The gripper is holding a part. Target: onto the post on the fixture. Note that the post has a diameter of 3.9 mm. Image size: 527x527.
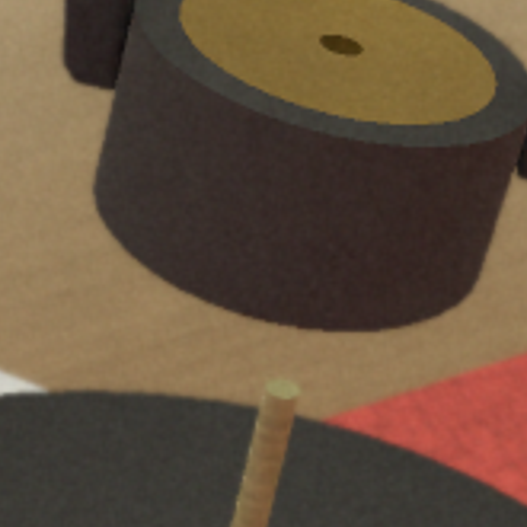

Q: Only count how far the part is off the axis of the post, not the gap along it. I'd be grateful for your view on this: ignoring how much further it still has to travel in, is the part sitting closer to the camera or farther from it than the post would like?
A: closer
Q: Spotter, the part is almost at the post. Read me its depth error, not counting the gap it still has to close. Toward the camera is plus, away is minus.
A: +9 mm
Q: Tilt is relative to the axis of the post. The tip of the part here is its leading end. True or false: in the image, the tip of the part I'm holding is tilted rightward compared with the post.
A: False
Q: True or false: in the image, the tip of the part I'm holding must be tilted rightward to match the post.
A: True
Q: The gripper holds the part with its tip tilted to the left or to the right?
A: The tip is tilted to the left.
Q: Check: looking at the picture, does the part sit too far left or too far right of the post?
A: Too far left
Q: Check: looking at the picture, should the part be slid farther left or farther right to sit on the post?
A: Farther right
